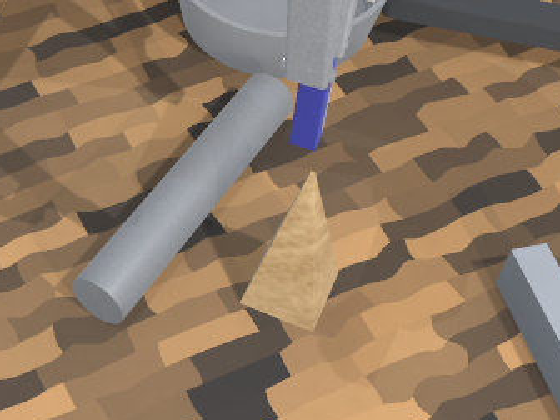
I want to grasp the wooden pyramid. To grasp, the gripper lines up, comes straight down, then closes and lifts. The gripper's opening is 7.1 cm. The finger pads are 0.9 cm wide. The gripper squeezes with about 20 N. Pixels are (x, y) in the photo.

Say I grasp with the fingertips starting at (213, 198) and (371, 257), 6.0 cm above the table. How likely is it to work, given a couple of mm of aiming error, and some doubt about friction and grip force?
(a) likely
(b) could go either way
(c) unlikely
b
